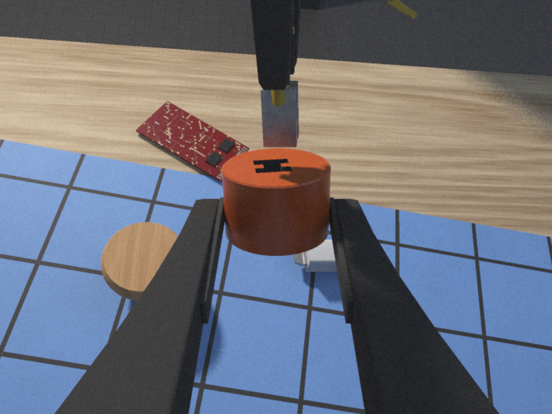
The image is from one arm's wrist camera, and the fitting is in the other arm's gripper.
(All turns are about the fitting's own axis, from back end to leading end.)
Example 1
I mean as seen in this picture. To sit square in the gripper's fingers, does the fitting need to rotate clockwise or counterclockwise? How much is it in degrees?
0°
